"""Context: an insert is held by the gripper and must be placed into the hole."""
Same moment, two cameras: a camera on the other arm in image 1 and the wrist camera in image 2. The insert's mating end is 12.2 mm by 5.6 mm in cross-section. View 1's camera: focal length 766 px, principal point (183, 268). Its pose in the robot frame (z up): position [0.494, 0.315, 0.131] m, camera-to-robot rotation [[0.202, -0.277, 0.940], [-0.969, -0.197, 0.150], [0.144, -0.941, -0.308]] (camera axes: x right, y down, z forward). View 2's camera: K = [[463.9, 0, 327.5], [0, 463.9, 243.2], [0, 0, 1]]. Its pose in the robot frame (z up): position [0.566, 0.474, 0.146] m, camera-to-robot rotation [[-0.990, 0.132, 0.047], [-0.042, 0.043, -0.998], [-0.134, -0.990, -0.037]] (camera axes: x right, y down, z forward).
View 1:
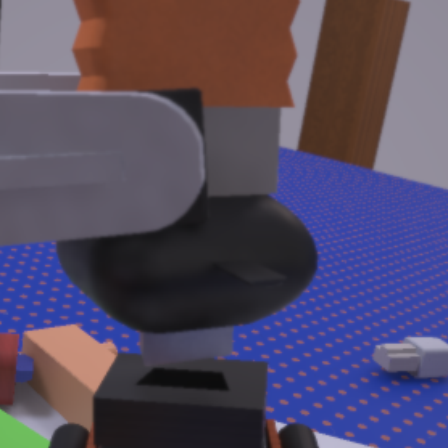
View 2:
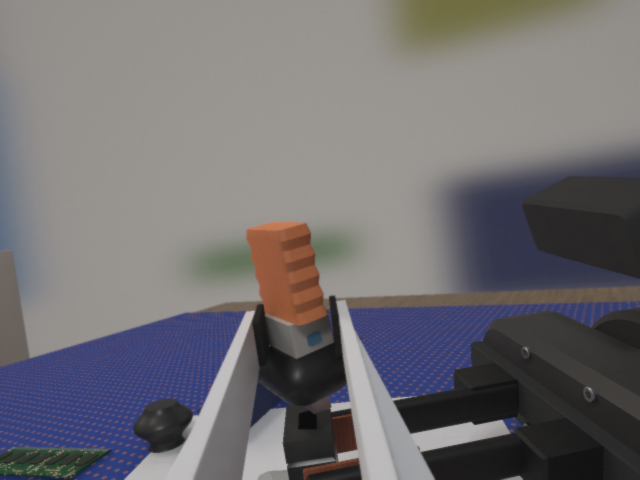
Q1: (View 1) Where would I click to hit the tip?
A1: (180, 354)

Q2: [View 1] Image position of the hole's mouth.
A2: (185, 378)

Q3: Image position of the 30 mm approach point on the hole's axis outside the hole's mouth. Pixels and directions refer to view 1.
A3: (186, 156)

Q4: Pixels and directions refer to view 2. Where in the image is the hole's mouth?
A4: (307, 419)

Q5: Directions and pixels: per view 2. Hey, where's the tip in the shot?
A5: (314, 405)

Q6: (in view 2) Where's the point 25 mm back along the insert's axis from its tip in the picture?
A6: (298, 332)

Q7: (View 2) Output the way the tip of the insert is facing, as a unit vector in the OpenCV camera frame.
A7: [0.19, 0.97, 0.17]

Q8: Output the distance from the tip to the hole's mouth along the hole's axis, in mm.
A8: 5

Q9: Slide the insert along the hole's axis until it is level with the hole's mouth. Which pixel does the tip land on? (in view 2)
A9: (316, 418)

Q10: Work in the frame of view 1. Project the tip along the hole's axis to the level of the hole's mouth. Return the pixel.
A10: (180, 387)

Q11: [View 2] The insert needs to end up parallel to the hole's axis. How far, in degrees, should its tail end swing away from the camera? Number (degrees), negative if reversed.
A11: -1

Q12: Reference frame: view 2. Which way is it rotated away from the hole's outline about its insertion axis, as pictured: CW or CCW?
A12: CCW

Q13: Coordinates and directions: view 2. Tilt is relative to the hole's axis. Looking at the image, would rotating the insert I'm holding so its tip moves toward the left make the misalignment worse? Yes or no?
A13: No

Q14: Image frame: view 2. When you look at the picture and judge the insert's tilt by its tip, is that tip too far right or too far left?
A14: The tip is too far right.

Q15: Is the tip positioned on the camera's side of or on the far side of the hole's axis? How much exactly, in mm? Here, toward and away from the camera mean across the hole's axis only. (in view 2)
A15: 0 mm
